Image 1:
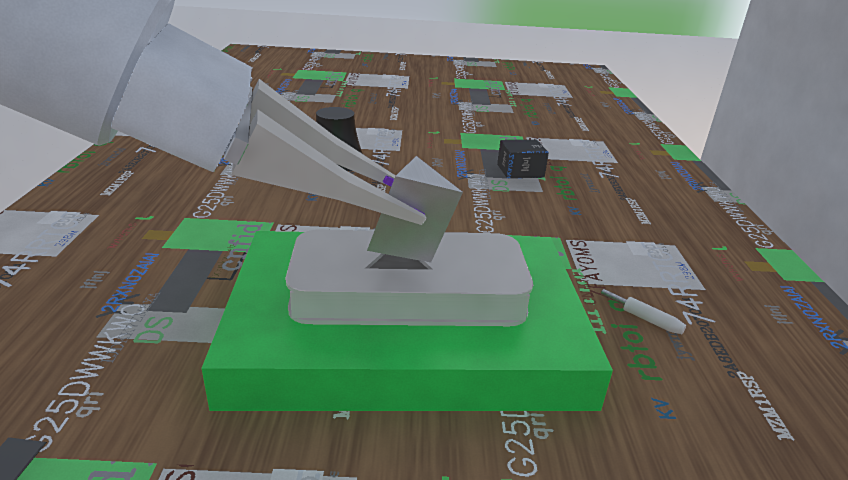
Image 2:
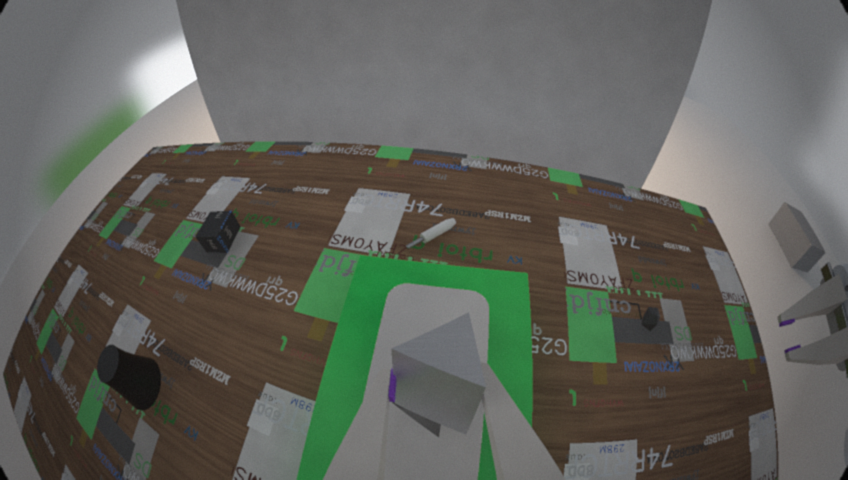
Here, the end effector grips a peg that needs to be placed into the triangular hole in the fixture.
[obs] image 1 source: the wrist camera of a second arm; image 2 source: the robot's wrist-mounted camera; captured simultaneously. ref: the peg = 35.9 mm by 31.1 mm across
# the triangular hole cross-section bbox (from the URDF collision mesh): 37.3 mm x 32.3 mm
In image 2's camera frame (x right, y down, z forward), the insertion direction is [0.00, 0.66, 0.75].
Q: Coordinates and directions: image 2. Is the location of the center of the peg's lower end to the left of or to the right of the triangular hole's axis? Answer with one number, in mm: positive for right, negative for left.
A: +8
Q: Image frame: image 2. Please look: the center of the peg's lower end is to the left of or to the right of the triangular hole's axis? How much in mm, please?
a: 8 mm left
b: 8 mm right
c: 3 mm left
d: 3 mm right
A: b
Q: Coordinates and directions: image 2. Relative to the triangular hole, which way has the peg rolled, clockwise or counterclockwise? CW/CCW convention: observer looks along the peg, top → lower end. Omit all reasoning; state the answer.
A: counterclockwise
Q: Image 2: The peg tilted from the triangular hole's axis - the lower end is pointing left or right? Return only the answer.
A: left
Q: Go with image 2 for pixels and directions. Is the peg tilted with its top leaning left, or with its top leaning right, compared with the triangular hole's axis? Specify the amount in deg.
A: right, 2.4°
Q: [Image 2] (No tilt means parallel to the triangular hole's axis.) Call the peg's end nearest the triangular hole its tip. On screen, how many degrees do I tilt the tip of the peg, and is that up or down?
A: 17.6°, up
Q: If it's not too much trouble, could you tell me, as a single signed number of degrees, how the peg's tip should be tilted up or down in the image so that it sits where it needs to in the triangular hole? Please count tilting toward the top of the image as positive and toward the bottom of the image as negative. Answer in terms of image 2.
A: +17.6°
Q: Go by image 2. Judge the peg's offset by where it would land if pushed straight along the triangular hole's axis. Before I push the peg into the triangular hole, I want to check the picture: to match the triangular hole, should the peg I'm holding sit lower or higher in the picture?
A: higher
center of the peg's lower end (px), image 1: [395, 245]
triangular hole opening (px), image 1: [398, 258]
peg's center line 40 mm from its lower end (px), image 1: [422, 180]
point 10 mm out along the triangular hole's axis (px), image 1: [399, 242]
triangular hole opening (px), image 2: [422, 400]
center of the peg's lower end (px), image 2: [439, 402]
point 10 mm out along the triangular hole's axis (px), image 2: [422, 397]
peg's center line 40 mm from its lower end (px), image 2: [447, 353]
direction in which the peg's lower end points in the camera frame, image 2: [-0.04, 0.85, 0.52]
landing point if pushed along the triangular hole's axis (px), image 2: [438, 406]
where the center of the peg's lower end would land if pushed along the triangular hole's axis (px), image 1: [395, 266]
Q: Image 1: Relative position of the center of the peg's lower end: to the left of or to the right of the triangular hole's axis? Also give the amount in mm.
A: left, 2 mm
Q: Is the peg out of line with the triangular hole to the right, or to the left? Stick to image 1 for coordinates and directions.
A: left
